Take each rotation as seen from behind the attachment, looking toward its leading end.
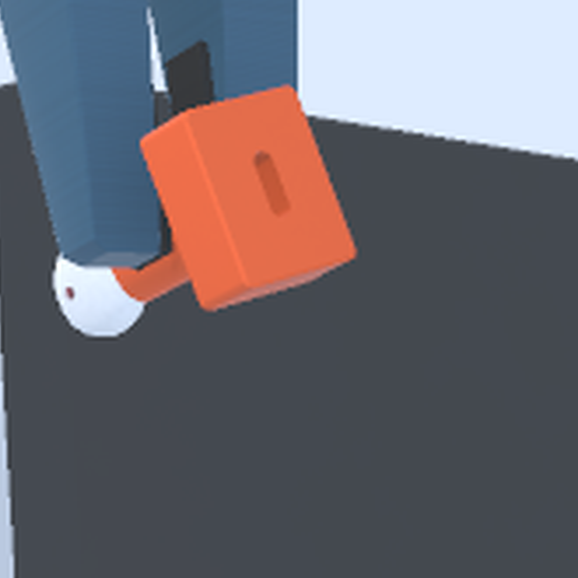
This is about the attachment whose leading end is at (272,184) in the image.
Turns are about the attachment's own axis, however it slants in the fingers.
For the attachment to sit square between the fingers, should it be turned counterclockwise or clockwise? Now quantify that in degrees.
Counterclockwise, 15.5°
